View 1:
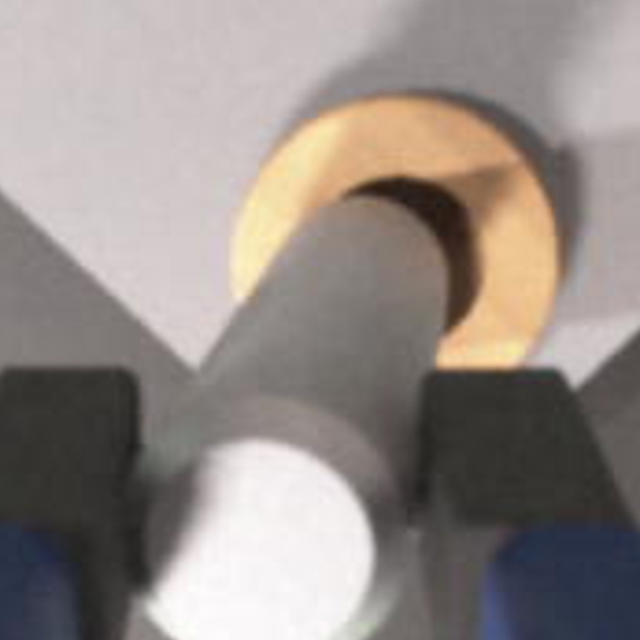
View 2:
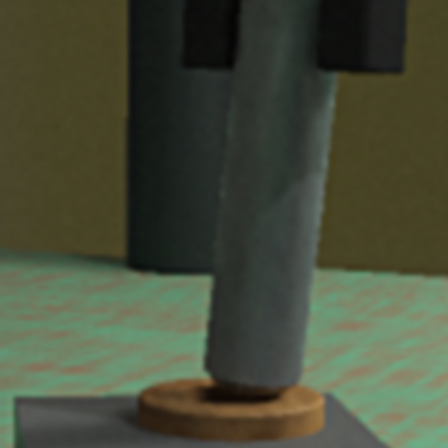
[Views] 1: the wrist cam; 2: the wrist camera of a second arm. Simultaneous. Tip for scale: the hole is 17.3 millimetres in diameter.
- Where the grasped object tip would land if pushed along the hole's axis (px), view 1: [360, 276]
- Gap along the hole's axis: 2 mm

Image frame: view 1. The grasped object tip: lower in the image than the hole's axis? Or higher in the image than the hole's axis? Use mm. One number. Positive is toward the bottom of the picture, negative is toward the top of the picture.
+1

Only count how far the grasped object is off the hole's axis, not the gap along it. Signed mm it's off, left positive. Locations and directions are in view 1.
3 mm

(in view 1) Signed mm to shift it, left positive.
-3 mm
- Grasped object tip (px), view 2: [251, 384]
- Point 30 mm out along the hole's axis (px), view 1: [418, 345]
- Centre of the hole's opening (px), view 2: [230, 394]
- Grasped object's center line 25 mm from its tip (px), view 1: [335, 347]

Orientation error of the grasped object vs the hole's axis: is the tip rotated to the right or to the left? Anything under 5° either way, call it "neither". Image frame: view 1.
Right

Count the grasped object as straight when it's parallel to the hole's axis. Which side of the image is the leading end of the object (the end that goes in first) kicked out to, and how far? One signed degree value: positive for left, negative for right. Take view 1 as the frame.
-6.8°

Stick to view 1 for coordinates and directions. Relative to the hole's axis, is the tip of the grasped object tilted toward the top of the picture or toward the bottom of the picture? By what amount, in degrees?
0.0°
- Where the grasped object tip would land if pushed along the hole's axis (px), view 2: [250, 396]
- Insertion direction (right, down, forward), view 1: [0.00, -0.34, 0.94]
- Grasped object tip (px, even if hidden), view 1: [360, 281]
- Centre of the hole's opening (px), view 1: [396, 265]
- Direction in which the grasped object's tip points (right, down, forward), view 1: [0.12, -0.34, 0.93]
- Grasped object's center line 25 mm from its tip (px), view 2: [267, 238]
